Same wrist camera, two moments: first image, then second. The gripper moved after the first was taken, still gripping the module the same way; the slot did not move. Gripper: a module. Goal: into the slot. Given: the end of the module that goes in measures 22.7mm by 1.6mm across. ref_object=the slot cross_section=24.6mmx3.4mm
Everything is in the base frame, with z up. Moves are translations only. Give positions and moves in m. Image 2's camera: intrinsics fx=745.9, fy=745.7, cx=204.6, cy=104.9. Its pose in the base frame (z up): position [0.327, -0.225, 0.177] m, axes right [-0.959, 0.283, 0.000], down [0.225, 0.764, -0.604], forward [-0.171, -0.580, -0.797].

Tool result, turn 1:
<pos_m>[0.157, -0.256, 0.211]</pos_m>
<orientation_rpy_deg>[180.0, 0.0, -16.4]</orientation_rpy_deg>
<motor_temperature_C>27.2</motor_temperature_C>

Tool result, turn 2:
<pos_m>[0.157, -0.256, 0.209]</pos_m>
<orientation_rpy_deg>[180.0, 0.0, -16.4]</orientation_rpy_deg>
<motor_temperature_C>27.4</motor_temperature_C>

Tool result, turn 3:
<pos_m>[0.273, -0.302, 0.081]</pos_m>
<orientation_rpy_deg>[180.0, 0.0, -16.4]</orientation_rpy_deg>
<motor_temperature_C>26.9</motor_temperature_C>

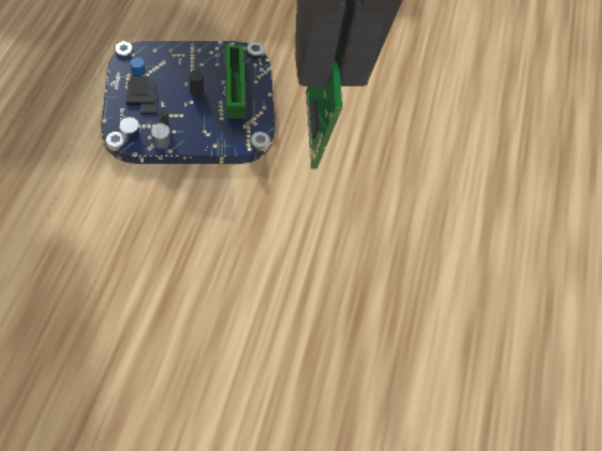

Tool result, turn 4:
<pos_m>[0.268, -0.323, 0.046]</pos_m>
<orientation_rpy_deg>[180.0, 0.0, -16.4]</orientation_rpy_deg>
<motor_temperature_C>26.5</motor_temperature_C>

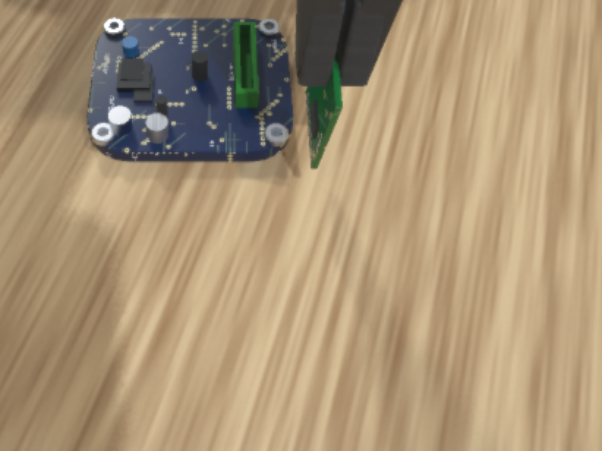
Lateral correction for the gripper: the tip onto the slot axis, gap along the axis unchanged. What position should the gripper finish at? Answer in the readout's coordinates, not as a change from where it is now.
[0.275, -0.356, 0.046]
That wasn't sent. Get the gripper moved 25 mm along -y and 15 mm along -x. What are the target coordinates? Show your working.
Now at [0.268, -0.323, 0.046]
Move by [-0.015, -0.025, 0.000]
x: 0.268 - 0.015 = 0.253
y: -0.323 - 0.025 = -0.348
z: 0.046 + 0.000 = 0.046
Answer: [0.253, -0.348, 0.046]
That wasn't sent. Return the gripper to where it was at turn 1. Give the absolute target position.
[0.157, -0.256, 0.211]
